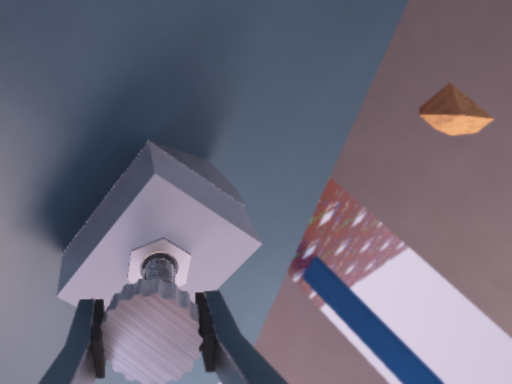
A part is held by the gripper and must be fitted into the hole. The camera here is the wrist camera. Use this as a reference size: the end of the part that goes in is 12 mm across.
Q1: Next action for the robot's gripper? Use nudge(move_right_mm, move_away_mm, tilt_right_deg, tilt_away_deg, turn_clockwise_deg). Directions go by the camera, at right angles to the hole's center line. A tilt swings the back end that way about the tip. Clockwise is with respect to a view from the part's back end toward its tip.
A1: nudge(-0.1, 0.8, 6, 15, 0)

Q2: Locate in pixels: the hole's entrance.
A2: (159, 268)

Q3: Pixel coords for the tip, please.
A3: (159, 272)

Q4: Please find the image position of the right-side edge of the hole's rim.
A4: (175, 265)

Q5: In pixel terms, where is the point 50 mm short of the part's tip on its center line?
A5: (150, 336)

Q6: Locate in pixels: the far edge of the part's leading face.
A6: (161, 286)

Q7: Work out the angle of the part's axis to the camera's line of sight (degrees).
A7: 22°

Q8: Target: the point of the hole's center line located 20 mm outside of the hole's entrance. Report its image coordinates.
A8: (164, 300)

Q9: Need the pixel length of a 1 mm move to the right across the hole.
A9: 2.6

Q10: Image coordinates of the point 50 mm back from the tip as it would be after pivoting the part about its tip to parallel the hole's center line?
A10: (174, 370)

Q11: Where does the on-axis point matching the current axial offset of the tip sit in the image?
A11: (159, 273)

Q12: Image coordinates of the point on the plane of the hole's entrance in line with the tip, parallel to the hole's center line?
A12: (158, 266)
